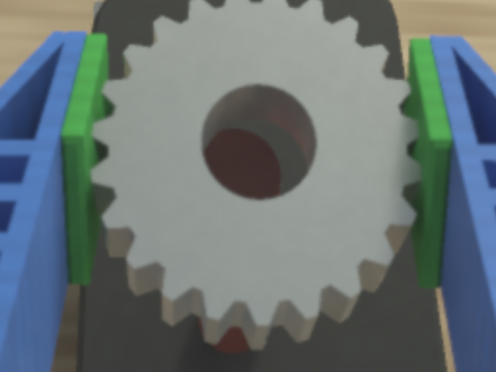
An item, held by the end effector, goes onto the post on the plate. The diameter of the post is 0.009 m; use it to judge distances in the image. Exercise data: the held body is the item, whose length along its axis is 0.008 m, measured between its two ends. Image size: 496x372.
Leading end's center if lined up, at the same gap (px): (232, 168)
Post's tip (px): (233, 176)
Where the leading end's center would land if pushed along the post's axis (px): (253, 180)
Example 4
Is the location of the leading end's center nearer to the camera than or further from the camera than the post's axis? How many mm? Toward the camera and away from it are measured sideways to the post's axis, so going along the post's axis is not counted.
Nearer, 0.4 mm
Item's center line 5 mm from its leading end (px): (256, 153)
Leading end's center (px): (253, 173)
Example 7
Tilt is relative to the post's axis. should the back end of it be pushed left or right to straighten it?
left
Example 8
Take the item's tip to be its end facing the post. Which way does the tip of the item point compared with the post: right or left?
Left
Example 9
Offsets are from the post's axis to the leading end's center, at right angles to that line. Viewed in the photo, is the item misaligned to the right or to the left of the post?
Right
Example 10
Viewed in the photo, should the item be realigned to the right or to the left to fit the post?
Left
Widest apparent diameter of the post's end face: 99 px
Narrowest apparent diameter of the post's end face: 96 px
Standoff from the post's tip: 2.1 mm
